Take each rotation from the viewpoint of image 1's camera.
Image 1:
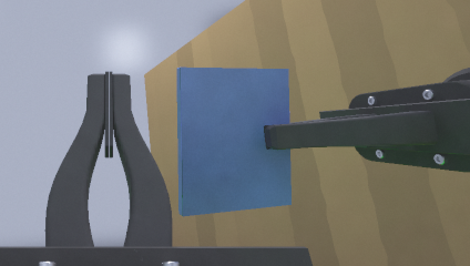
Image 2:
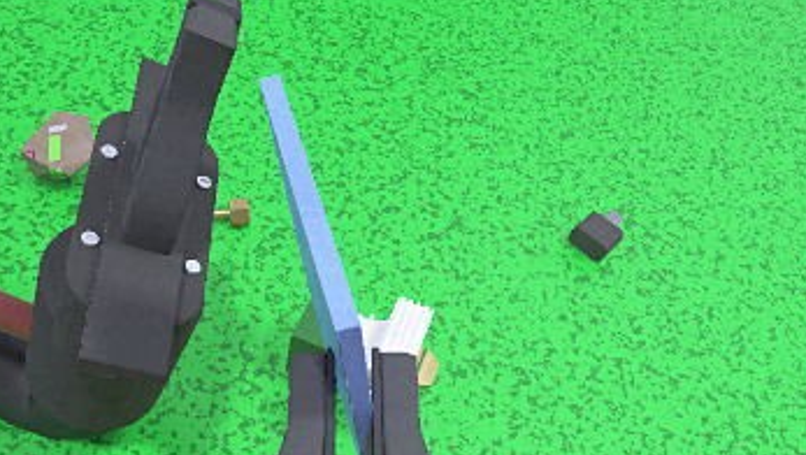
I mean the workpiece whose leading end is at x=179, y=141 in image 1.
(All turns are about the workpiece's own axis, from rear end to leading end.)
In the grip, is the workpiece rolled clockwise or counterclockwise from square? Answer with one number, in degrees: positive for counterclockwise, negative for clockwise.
-5
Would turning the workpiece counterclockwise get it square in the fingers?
Yes
